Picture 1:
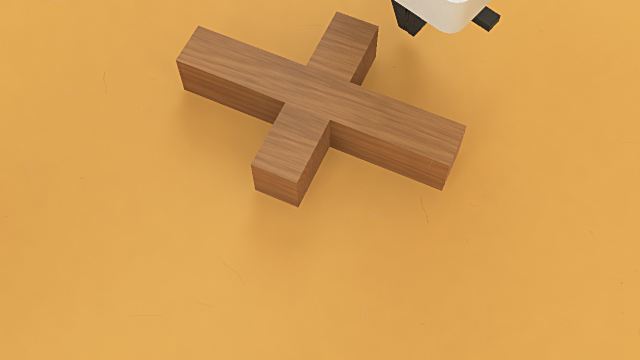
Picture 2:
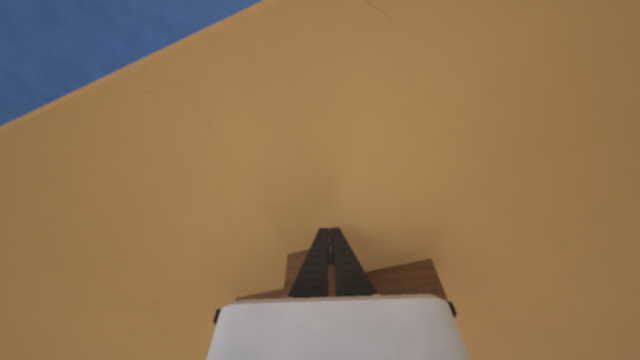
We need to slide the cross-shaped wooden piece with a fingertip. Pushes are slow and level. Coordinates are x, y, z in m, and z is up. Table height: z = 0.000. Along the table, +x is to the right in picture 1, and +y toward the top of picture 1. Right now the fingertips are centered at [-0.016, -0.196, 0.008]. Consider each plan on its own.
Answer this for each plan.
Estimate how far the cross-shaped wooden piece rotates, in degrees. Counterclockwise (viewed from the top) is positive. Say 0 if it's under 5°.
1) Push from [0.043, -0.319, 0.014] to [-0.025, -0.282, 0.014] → 0
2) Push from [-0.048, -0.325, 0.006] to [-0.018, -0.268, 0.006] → 22
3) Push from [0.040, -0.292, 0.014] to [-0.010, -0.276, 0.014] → 0
